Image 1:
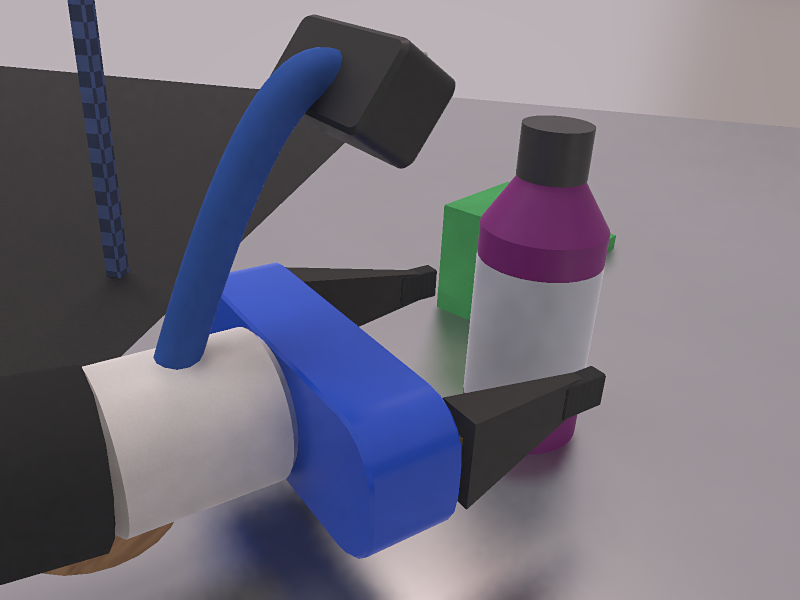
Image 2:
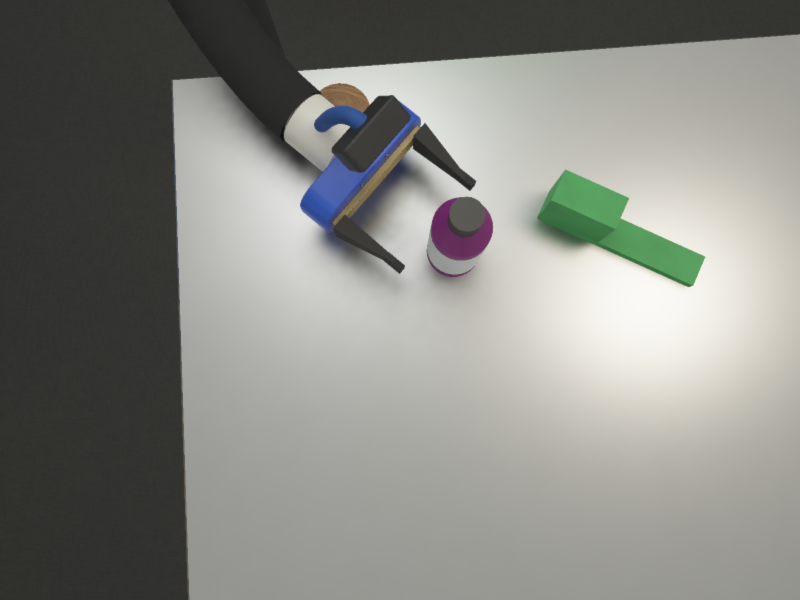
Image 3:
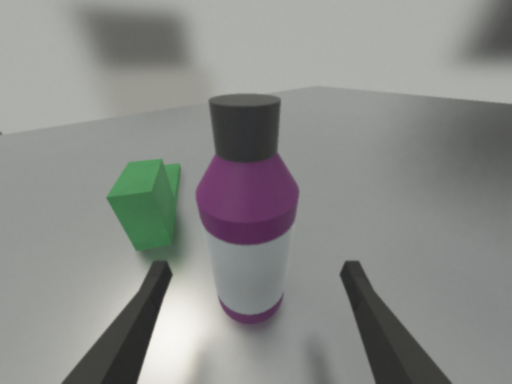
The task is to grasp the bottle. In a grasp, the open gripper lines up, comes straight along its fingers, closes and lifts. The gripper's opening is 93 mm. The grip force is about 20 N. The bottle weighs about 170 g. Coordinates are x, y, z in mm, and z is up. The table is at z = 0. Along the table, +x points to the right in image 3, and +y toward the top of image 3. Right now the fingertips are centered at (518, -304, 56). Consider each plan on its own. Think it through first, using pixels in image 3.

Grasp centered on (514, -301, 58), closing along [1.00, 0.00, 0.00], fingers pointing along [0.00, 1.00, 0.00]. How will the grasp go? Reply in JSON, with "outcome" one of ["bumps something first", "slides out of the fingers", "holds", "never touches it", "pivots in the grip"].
Open fingertips: (165, 260) and (334, 259)
Their height above the table: 58 mm
Way in: clear.
The fingers overlap it by 10 mm from their tips.
They meet a corner or a slope.
That's too steep for friction to hold.
Answer: {"outcome": "slides out of the fingers"}

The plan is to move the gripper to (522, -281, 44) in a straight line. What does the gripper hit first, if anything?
Path of the gripper's tip: (256, 267) to (263, 248)
Height above the table: 56 mm to 44 mm
Nothing is in the way.
Answer: Nothing

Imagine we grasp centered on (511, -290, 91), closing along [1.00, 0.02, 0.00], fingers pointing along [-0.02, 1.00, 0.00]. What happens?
Open fingertips: (149, 201) and (334, 199)
Their height above the table: 91 mm
Way in: clear.
The fingers overlap it by 21 mm from their tips.
Width at the pads: 49 mm
Once gripped, the pads press on it about 15° from head-on.
Weight: about 170 g
Center of mass: (249, 237)
The pads can hold that.
Answer: It's held firmly, and lifts cleanly.

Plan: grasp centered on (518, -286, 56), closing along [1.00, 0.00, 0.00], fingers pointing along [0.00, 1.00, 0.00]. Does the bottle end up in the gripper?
Open fingertips: (181, 241) and (330, 241)
Their height above the table: 56 mm
Way in: clear.
The fingers overlap it by 24 mm from their tips.
Width at the pads: 51 mm
Once gripped, the pads press on it about 5° from head-on.
Weight: about 170 g
Center of mass: (249, 237)
The pads can hold that.
Answer: Yes.
